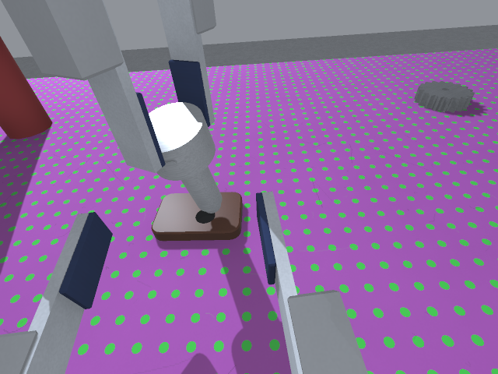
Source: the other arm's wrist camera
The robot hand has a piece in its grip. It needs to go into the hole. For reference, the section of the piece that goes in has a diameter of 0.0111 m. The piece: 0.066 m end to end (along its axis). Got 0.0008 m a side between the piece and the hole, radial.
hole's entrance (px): (205, 215)
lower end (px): (212, 205)
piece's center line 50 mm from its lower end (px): (182, 151)
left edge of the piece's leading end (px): (204, 208)
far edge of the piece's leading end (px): (210, 199)
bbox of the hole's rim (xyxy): [195, 208, 215, 223]
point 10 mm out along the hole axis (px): (202, 204)
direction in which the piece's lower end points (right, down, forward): [0.17, 0.57, 0.81]
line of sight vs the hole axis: 44.1°
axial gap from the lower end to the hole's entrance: 7.2 mm
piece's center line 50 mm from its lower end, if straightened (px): (197, 134)
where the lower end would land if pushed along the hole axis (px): (214, 213)
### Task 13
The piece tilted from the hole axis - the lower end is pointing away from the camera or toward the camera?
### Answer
away
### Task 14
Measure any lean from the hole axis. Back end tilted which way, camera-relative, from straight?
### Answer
Toward the camera.
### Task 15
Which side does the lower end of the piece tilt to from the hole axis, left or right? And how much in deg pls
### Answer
right, 9.8°
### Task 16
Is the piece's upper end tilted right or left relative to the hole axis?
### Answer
left
